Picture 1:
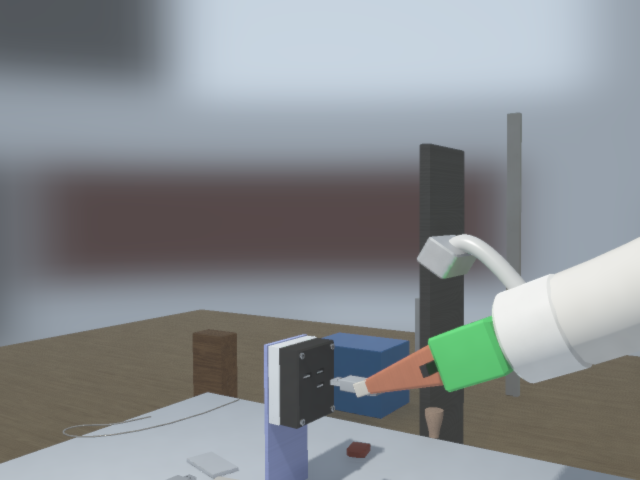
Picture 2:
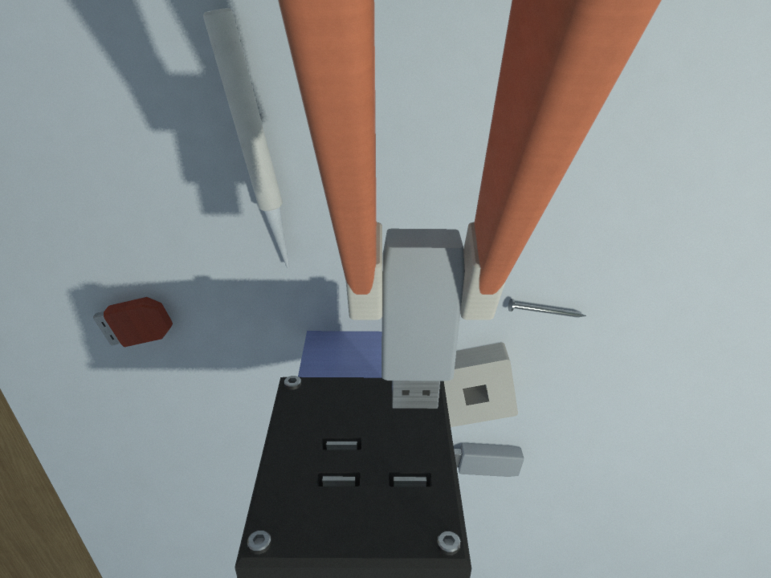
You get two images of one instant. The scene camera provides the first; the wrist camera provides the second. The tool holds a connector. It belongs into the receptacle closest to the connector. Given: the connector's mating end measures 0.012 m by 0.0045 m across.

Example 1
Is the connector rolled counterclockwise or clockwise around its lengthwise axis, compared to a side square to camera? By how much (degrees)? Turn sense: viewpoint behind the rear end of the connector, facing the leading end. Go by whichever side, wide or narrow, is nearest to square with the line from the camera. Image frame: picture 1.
Can't tell exactly from this view: somewhere between 14.0° counterclockwise and 46.0° counterclockwise. I'd look again from closer, or from another side.
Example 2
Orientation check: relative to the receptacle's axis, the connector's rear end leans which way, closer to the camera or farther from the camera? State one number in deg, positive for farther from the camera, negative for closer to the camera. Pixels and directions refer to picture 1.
-0.2
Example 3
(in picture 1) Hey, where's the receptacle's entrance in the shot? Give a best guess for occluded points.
[307, 375]
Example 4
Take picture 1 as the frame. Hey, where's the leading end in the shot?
[334, 380]
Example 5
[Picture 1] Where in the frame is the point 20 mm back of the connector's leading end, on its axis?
[352, 384]
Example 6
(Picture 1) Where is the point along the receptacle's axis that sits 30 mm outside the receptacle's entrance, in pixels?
[333, 380]
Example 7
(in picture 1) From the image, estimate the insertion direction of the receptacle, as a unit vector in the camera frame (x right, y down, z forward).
[-0.81, -0.02, 0.58]
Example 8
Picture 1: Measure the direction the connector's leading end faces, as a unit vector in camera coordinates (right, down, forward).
[-0.81, -0.01, 0.58]
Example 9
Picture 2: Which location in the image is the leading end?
[414, 402]
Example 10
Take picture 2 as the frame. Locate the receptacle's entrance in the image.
[410, 479]
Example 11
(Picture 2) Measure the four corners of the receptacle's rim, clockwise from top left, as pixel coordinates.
[388, 472], [430, 472], [432, 486], [389, 486]
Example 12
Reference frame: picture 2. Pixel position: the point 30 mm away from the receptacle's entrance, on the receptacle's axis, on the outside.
[414, 404]
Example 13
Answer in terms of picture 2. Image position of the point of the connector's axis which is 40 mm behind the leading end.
[422, 272]
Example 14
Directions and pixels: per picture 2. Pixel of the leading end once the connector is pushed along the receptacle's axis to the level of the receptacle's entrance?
[410, 478]
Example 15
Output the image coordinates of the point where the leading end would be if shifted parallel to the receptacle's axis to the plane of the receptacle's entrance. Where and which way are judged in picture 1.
[307, 376]
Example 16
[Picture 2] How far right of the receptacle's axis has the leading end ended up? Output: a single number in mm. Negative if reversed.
0.0
